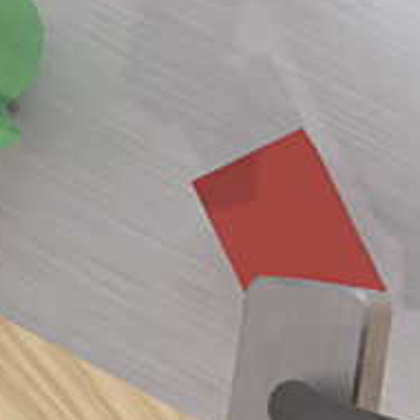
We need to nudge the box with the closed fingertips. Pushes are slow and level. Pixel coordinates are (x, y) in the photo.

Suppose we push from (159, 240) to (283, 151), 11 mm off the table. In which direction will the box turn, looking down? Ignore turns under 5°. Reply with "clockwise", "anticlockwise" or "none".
clockwise
